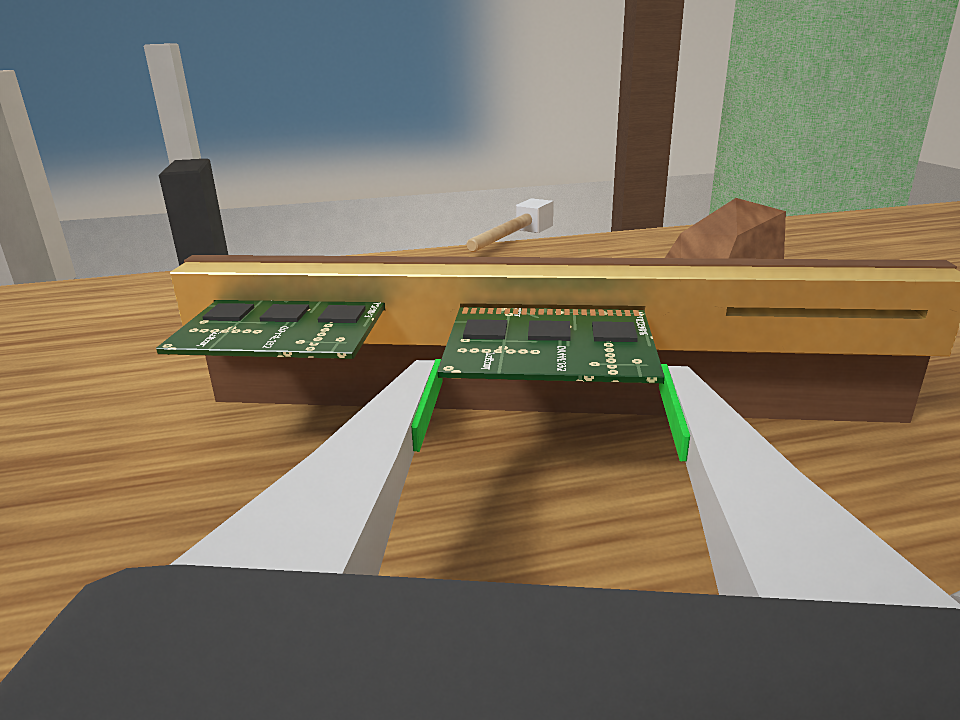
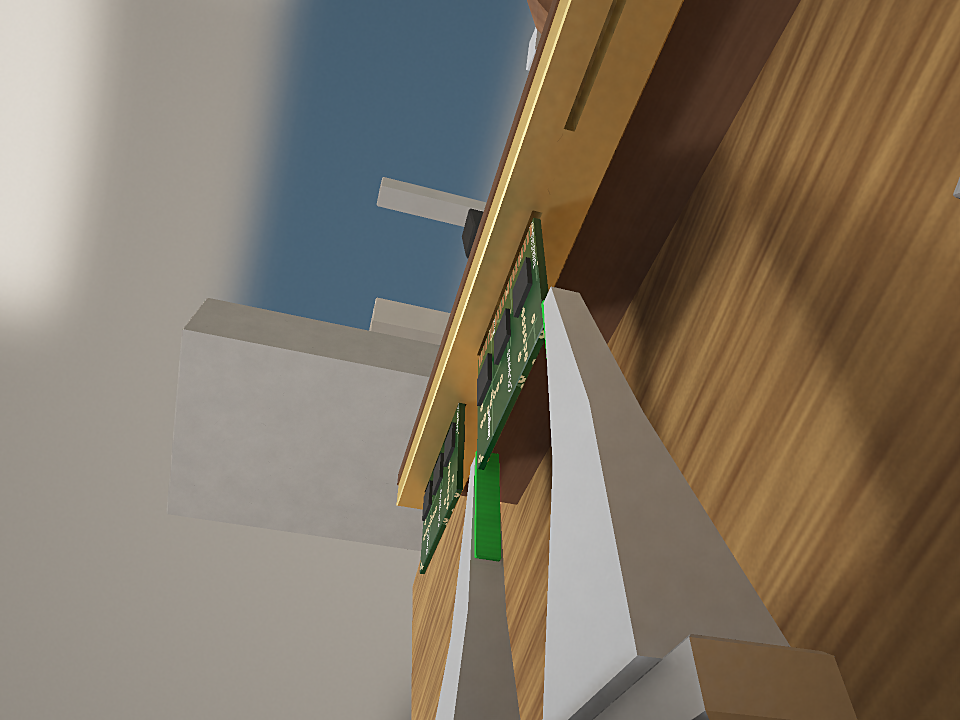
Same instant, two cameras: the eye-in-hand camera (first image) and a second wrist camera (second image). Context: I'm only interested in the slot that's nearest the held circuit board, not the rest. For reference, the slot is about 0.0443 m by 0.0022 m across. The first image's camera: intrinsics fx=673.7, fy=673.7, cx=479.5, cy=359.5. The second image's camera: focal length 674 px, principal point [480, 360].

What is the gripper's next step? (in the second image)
It's lined up and straight, so slide it straight in.
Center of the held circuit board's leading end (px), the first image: [550, 311]
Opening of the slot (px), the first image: [551, 309]
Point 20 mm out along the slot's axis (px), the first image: [550, 343]
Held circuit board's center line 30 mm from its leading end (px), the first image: [549, 367]
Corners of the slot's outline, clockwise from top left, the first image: [460, 303], [645, 305], [644, 314], [460, 311]
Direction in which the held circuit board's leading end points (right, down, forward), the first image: [0.10, -0.44, 0.89]
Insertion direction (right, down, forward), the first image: [0.10, -0.44, 0.89]
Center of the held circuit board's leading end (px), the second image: [506, 295]
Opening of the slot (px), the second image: [506, 290]
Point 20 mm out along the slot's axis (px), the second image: [508, 349]
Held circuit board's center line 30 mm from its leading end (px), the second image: [509, 389]
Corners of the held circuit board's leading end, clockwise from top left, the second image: [532, 218], [540, 219], [484, 360], [478, 359]
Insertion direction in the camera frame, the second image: [0.00, -0.70, 0.72]
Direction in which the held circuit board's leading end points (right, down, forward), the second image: [0.00, -0.70, 0.72]
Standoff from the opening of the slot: 0.002 m
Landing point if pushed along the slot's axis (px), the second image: [506, 291]
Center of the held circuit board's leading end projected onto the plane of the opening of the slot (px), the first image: [550, 308]
